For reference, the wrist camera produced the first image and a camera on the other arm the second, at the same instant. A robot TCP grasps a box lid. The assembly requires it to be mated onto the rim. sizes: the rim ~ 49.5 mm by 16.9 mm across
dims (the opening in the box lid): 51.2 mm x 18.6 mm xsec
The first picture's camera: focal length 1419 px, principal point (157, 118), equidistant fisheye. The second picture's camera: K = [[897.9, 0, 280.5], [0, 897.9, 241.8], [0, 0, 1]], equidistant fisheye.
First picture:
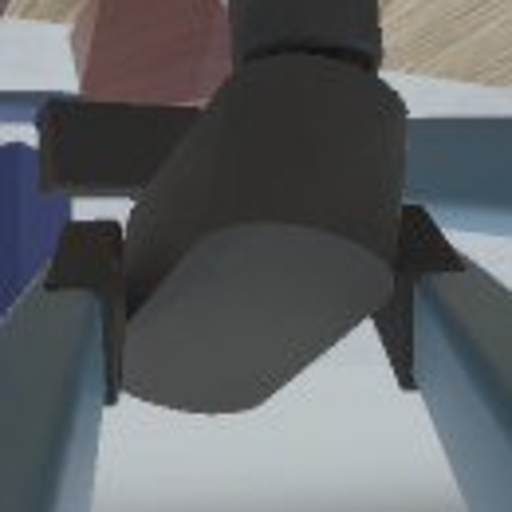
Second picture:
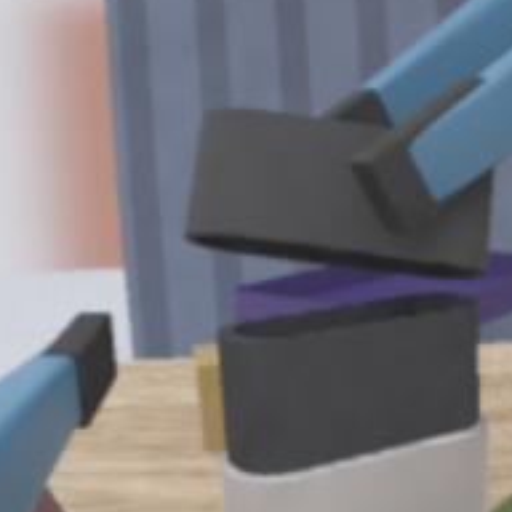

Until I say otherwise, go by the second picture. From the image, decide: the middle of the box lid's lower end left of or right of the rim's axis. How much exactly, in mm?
Left, 2.6 mm
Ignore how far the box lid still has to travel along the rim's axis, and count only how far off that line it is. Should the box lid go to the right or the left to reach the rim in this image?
The right
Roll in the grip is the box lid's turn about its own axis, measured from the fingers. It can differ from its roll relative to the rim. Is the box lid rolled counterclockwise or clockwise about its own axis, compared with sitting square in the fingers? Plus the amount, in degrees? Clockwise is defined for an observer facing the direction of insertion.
Clockwise, 22°
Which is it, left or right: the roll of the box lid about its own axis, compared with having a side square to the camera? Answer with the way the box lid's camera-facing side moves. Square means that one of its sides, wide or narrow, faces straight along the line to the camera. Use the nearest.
Right
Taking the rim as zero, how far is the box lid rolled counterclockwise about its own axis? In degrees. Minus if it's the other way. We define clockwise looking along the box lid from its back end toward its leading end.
-20
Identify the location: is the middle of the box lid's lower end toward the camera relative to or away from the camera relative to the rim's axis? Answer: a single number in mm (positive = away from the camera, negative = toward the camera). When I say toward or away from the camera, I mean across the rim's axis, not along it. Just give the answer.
6.1
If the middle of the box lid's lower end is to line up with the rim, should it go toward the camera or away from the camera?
Toward
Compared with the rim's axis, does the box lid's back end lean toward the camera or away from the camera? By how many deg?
Away, 18°
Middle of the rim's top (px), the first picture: (303, 105)
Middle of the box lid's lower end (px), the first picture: (257, 175)
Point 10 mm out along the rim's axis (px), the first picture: (309, 180)
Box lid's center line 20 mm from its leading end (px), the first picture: (235, 314)
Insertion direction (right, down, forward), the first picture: [-0.04, -0.95, 0.31]
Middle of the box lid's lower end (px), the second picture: (335, 258)
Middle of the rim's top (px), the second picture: (352, 315)
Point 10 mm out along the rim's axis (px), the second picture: (350, 259)
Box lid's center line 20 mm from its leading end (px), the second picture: (347, 152)
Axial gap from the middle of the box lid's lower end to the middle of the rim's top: 9.3 mm
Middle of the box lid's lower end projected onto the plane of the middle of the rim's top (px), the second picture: (338, 308)
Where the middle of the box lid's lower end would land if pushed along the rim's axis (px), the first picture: (253, 106)
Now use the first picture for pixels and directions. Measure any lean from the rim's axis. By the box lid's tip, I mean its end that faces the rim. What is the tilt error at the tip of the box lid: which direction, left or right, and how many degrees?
Right, 10°
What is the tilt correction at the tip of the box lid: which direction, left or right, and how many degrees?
Left, 10°
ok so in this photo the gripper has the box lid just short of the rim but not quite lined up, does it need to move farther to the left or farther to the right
farther to the right
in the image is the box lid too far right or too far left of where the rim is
too far left
